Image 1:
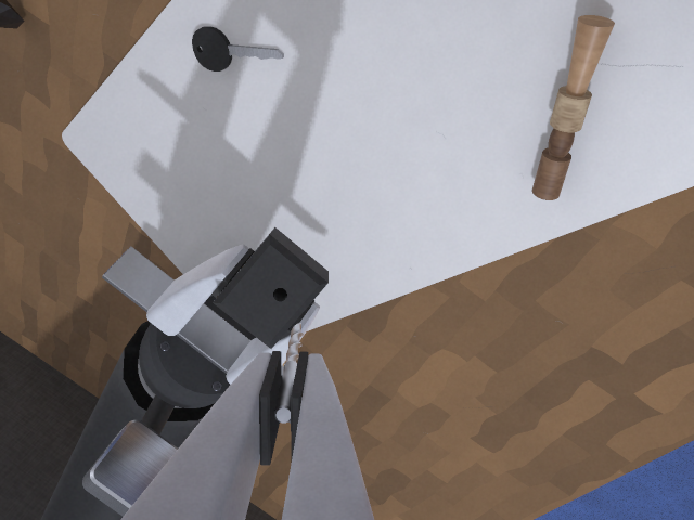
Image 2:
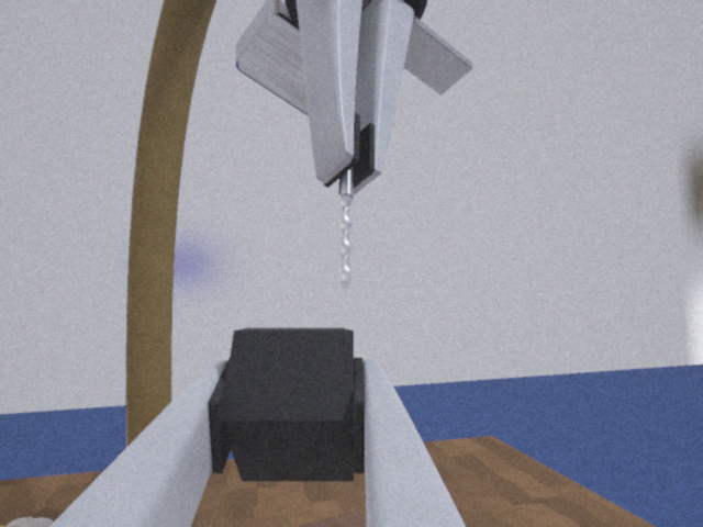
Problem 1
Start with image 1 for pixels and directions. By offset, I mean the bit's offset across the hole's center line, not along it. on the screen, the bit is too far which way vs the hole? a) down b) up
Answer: a
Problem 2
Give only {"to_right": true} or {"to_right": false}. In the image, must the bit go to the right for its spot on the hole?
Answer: {"to_right": false}
